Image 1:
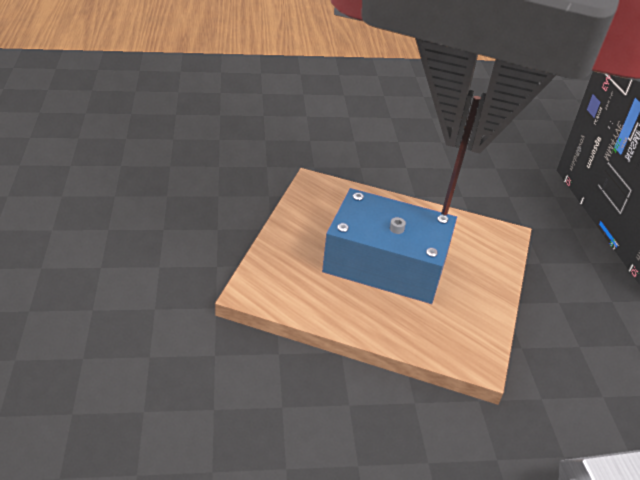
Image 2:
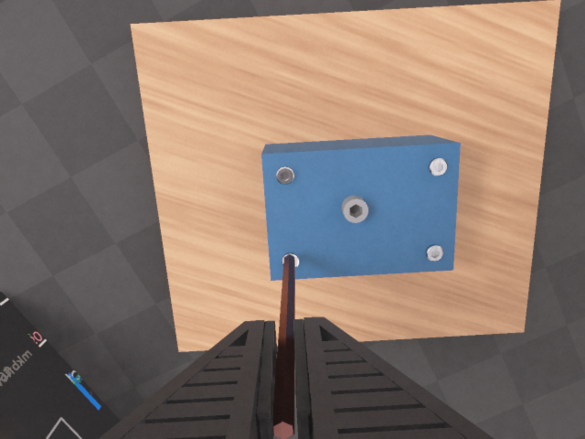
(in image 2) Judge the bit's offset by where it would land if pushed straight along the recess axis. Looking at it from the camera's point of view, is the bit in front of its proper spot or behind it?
behind
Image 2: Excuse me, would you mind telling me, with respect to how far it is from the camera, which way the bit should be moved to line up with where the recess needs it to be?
Nearer the camera
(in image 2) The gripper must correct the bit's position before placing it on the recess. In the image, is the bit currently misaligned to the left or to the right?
To the left
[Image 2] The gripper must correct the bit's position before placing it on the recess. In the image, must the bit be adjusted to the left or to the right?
To the right
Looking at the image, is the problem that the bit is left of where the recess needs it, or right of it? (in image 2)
It's left of it.
